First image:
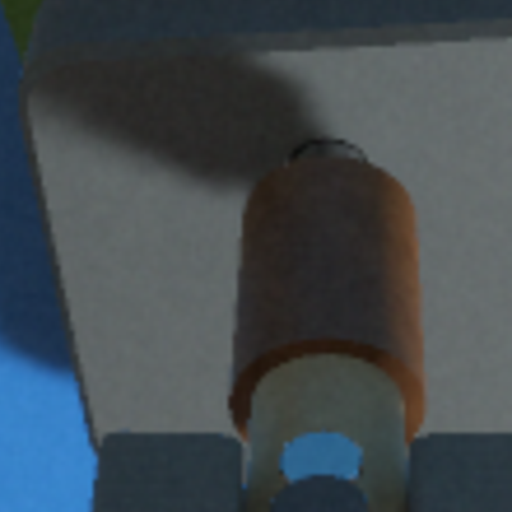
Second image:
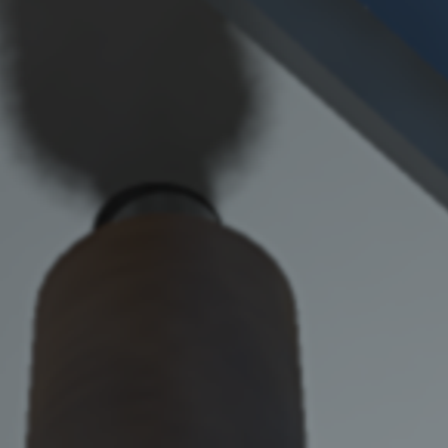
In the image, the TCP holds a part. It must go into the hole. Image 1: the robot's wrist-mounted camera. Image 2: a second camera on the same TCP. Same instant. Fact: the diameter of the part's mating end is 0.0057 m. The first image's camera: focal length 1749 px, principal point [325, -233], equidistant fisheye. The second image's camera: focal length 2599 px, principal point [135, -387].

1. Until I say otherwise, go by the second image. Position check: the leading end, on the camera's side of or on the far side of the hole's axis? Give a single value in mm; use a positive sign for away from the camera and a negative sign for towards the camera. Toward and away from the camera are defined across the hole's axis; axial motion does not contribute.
0.0
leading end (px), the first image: [329, 171]
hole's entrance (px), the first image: [326, 173]
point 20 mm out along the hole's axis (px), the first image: [326, 364]
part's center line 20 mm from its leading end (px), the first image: [328, 362]
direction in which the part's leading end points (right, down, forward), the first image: [0.01, -0.42, 0.91]
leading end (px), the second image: [165, 238]
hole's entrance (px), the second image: [157, 236]
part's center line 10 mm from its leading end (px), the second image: [165, 380]
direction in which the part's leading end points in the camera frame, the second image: [0.01, -0.42, 0.91]
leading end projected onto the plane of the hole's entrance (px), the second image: [165, 236]
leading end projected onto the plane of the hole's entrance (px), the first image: [329, 169]

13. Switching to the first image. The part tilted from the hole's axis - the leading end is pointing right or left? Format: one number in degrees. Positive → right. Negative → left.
0
